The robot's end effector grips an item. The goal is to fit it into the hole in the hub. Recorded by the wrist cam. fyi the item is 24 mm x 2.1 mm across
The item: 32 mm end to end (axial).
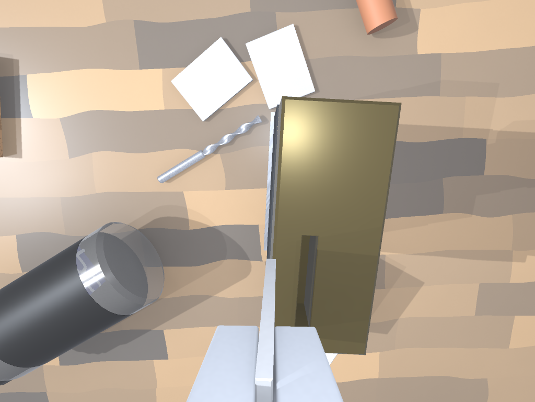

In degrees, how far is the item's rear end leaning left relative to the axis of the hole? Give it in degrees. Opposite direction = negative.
+2.1

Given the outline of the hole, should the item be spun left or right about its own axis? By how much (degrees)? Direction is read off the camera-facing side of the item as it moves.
2.3° right

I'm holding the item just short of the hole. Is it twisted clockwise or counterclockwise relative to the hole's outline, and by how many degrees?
Counterclockwise, 2.3 degrees.
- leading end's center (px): (270, 306)
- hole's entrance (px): (306, 284)
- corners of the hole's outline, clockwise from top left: (302, 235), (318, 236), (309, 330), (294, 329)
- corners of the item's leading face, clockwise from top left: (266, 258), (275, 258), (273, 350), (265, 350)
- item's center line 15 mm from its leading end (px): (267, 355)
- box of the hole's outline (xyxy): [294, 235, 318, 330]
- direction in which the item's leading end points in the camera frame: [0.04, -0.25, 0.97]
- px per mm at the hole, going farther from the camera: 3.6
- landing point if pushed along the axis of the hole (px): (270, 291)
